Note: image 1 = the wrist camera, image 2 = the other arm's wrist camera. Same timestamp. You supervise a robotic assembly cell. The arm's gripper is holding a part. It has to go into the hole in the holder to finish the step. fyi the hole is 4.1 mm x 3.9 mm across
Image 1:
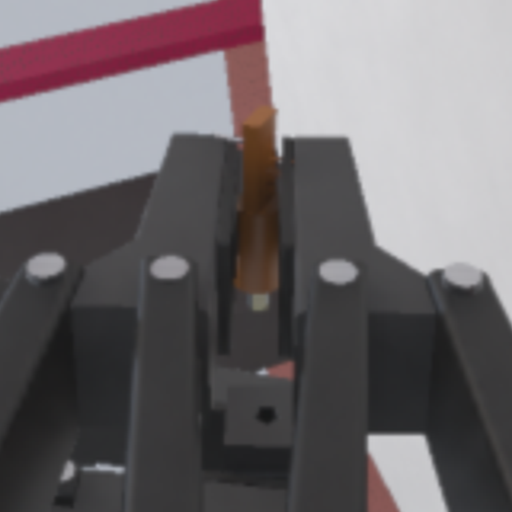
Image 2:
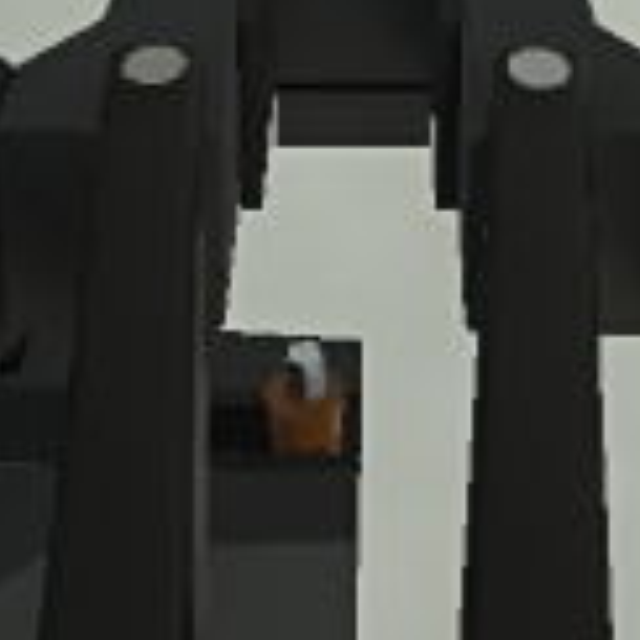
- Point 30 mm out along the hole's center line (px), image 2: [351, 370]
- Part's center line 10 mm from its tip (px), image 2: [305, 437]
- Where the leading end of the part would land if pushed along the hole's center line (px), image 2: [304, 114]

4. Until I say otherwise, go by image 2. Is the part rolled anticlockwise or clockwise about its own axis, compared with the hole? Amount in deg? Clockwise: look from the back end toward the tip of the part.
Hard to tell from this view: somewhere between 43° clockwise and 9° clockwise. I'd look again from closer, or from another side.
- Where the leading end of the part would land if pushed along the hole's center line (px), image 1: [256, 434]
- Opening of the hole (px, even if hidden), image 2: [353, 105]
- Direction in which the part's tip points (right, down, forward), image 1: [-0.01, 0.94, 0.33]
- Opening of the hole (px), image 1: [266, 414]
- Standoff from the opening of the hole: 27 mm

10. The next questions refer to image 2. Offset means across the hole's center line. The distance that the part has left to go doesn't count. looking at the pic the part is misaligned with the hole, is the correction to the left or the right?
to the right
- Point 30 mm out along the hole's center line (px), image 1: [268, 269]

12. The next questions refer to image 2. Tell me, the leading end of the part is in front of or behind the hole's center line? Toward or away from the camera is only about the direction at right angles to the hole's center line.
In front

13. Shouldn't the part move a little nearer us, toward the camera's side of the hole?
No
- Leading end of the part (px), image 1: [258, 304]
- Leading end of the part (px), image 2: [304, 352]

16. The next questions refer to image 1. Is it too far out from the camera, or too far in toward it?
Too far in toward the camera, 5 mm.
